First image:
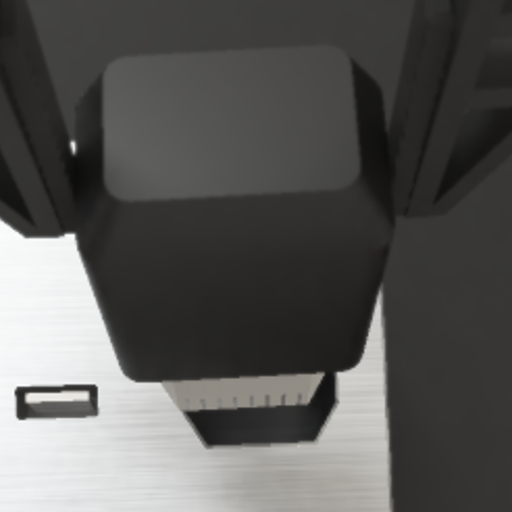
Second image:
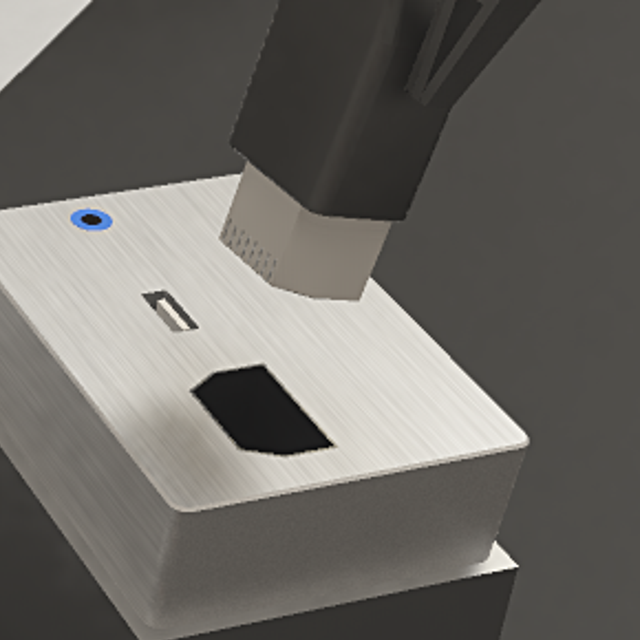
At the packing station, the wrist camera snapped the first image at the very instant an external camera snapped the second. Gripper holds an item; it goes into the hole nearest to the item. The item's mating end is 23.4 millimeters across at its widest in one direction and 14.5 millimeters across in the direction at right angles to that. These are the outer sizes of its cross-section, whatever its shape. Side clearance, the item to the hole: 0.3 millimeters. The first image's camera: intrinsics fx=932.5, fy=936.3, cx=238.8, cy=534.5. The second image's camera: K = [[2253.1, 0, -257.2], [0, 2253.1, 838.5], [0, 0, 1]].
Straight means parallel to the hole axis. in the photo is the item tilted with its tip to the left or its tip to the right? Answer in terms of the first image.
right
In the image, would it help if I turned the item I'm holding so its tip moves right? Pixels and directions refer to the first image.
No
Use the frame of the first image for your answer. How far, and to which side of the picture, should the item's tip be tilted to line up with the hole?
5° to the left
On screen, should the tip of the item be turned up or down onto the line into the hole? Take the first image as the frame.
up
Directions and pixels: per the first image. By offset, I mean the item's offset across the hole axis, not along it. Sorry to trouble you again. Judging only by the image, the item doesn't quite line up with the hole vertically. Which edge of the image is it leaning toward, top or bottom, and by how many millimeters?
Top, 1.0 mm
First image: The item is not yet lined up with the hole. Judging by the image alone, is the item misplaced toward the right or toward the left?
Toward the left
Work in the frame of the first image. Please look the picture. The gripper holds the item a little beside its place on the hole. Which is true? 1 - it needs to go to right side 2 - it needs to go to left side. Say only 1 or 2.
1
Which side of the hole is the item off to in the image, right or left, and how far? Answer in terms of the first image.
Left, 4.5 mm
